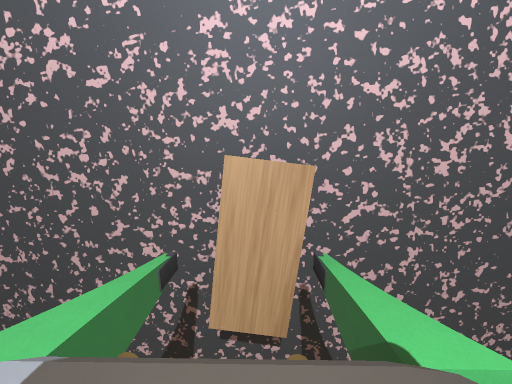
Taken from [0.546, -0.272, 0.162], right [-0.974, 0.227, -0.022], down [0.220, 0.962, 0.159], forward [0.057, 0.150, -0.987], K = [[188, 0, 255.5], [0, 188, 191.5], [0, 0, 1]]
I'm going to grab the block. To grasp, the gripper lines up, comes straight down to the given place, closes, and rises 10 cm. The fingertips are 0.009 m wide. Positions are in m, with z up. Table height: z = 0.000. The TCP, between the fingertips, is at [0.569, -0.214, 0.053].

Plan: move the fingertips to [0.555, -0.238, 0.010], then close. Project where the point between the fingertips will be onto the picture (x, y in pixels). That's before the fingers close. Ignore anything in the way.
[258, 204]

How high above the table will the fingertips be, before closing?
0.010 m

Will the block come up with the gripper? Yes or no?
Yes

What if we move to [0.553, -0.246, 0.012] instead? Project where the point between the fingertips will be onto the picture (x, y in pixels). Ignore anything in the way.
[258, 194]

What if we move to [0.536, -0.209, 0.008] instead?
[288, 231]
